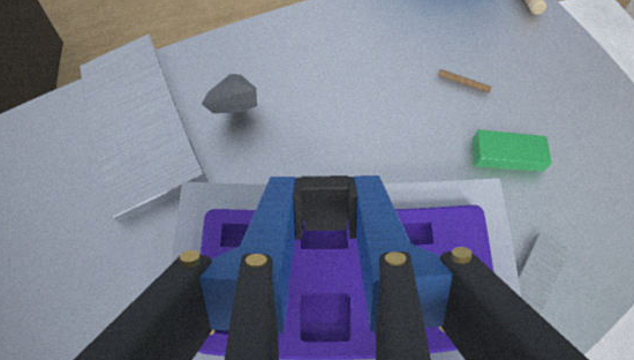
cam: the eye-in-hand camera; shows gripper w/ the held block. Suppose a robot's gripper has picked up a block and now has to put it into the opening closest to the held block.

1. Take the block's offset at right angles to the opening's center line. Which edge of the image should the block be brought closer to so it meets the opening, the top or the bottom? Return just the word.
top
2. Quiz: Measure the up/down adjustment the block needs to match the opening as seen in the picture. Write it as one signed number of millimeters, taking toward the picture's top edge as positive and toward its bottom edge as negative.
+4.7 mm
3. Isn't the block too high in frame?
No
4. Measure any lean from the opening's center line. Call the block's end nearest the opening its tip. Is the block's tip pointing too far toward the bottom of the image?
Yes
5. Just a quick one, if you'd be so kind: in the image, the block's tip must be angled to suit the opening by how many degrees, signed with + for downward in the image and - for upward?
-13°
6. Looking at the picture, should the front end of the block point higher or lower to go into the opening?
higher
